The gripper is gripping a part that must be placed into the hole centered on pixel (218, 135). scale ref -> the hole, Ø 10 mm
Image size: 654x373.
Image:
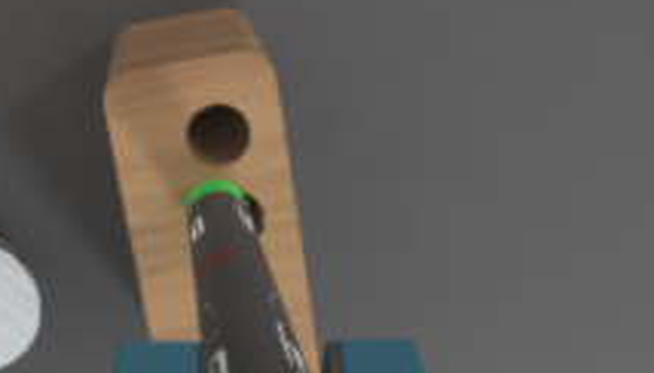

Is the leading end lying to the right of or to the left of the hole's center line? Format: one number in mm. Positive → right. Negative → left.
-2.5
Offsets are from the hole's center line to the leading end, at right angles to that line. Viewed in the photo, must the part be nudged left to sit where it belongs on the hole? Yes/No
No
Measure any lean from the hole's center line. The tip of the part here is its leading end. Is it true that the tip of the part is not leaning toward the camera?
Yes
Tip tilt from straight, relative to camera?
6° away from the camera.
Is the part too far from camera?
Yes
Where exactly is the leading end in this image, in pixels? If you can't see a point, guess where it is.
(215, 207)
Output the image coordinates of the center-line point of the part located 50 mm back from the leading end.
(236, 296)
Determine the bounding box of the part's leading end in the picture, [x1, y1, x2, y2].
[192, 184, 238, 229]
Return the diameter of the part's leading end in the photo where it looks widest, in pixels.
46 px
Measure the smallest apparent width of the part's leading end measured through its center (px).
45 px
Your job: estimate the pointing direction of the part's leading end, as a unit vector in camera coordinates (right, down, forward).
[0.00, -0.21, 0.98]
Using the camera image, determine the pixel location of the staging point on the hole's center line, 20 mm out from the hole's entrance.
(226, 171)
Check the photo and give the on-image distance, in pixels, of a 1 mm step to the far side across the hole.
6.3
